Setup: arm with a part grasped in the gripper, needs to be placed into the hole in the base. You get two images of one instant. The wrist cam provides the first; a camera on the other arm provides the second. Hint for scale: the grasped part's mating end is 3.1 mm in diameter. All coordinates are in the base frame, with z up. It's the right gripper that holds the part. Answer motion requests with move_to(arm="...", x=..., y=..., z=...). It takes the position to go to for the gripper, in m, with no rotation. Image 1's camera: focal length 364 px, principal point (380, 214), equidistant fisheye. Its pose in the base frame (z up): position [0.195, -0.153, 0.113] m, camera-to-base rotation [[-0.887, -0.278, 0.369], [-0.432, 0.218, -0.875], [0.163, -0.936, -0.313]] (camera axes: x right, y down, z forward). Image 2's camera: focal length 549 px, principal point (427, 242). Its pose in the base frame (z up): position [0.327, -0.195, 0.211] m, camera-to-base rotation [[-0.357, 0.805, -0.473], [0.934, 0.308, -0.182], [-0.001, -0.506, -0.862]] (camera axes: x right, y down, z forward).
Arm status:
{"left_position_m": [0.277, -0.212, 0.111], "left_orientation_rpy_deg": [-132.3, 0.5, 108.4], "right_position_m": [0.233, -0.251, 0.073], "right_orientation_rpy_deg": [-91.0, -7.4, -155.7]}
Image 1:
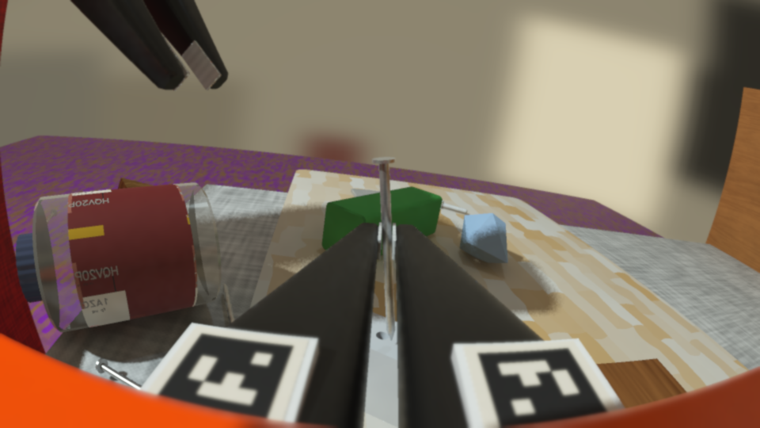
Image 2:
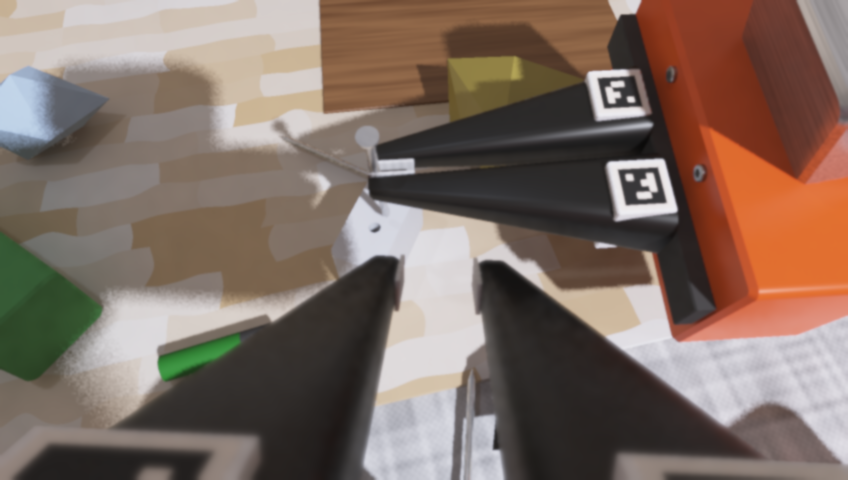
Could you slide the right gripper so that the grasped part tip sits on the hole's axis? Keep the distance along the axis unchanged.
move_to(arm="right", x=0.238, y=-0.254, z=0.073)
